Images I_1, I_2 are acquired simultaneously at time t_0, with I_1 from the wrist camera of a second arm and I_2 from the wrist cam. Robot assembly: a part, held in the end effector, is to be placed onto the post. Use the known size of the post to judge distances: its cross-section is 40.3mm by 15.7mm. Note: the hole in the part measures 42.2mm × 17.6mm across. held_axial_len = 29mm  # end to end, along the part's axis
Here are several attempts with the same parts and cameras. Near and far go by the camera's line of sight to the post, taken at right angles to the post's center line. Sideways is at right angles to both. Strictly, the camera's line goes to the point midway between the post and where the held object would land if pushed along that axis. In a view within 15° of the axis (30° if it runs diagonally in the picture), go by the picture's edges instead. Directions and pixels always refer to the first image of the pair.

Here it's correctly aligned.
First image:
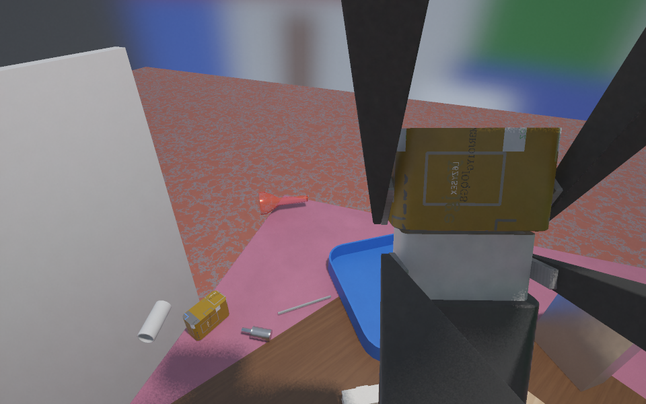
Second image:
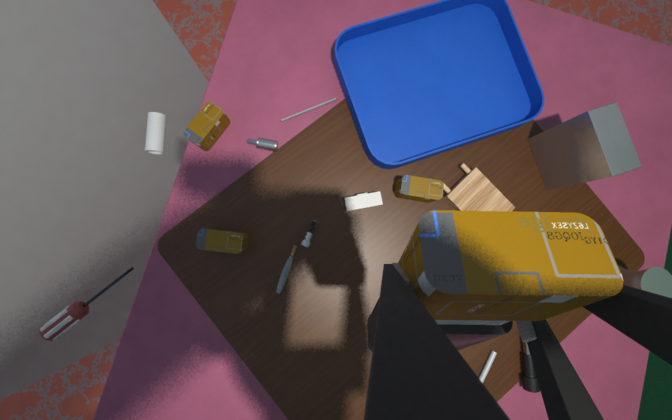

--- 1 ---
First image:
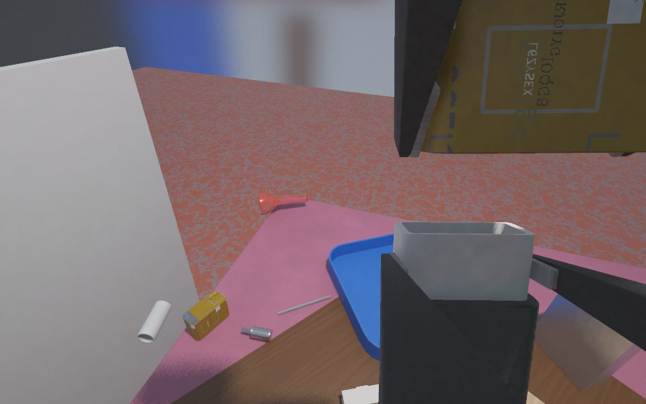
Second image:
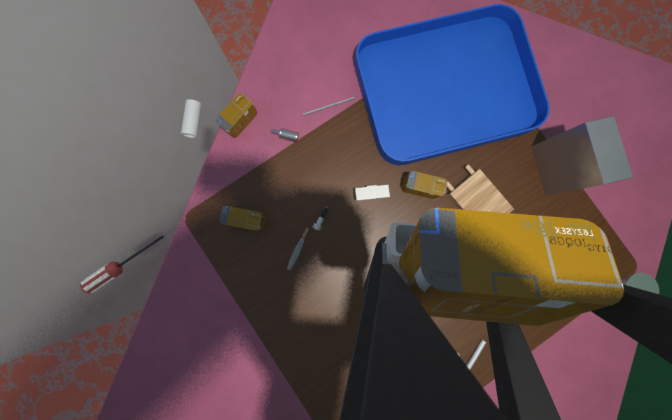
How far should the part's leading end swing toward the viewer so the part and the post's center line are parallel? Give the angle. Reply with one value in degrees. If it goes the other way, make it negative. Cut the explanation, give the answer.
1.3

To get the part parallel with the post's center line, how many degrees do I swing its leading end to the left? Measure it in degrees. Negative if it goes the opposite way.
-0.1

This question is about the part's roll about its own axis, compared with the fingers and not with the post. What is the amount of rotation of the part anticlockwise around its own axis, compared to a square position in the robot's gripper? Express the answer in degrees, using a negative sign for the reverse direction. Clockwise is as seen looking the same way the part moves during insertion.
-4.4

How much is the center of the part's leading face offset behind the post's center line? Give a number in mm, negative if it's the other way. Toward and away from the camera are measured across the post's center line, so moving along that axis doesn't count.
-22.6

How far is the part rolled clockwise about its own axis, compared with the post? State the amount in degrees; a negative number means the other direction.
-0.5

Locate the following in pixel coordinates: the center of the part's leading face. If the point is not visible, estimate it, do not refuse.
(523, 151)

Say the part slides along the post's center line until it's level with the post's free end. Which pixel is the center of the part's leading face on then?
(511, 255)

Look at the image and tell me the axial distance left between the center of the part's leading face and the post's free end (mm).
25.1

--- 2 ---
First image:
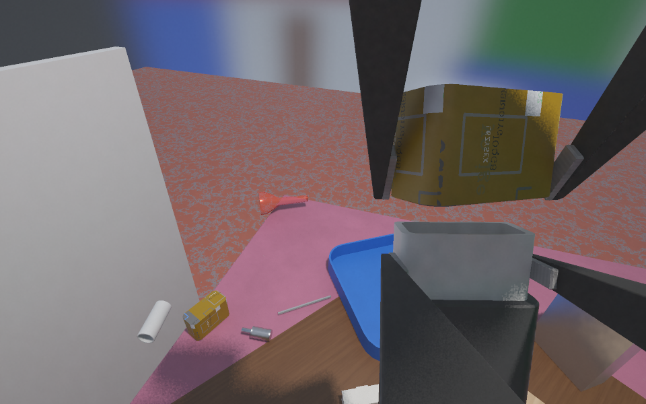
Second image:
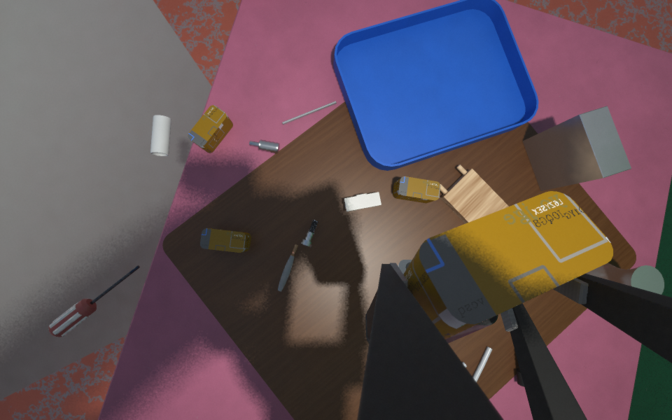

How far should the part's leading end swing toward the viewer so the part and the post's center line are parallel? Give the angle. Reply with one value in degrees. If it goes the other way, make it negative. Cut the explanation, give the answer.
0.0

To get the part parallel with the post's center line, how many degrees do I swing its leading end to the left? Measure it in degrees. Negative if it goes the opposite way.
0.0

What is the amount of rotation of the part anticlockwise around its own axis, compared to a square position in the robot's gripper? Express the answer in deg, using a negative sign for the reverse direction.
22.9

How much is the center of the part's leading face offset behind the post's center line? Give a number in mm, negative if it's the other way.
-4.5

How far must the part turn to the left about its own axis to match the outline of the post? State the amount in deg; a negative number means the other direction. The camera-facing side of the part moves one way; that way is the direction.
22.9

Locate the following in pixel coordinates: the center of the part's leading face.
(469, 196)

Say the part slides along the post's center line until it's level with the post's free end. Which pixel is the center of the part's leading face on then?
(466, 231)

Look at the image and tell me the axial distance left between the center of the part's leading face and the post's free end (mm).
11.2

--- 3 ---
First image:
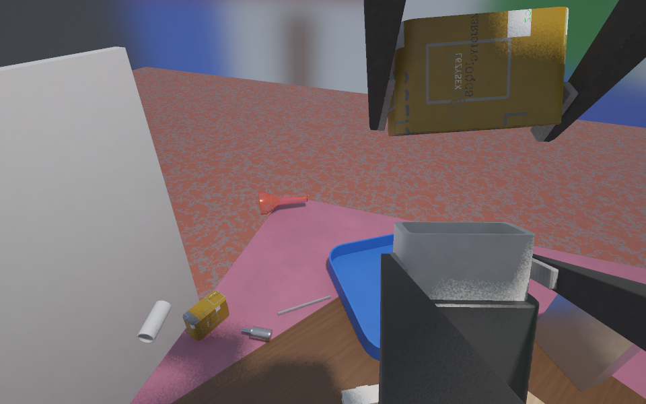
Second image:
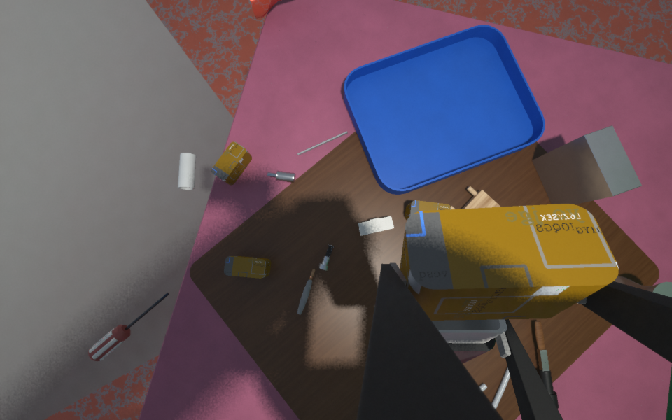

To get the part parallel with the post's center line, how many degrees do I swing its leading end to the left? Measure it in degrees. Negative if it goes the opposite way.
3.4

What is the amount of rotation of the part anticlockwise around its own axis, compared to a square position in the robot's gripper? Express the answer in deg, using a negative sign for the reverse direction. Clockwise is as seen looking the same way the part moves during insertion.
-0.1

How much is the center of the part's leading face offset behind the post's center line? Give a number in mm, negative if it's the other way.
0.2

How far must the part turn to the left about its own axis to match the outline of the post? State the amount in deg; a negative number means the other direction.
0.0

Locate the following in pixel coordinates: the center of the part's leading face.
(467, 130)

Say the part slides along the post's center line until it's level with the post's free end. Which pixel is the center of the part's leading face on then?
(459, 227)

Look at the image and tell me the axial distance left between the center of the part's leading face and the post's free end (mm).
30.8

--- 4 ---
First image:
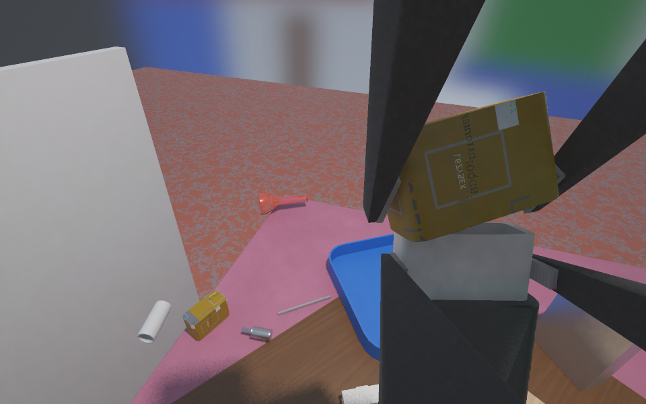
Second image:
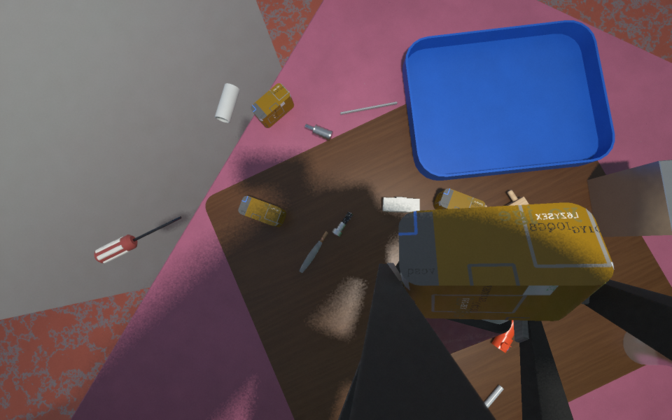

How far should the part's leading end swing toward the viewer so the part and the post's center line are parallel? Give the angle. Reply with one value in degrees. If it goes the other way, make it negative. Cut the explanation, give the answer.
6.8

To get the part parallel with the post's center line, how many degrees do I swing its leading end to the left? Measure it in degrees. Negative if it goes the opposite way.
13.6

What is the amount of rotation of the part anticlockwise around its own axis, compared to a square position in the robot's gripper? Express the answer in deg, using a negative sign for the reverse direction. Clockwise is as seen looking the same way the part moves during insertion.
-4.5

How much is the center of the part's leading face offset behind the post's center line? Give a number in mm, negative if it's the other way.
-5.5

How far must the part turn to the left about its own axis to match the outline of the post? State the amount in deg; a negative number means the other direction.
10.6

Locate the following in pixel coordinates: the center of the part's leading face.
(469, 212)

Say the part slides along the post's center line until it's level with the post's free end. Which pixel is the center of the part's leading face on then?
(468, 232)

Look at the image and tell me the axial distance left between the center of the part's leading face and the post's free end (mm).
6.3
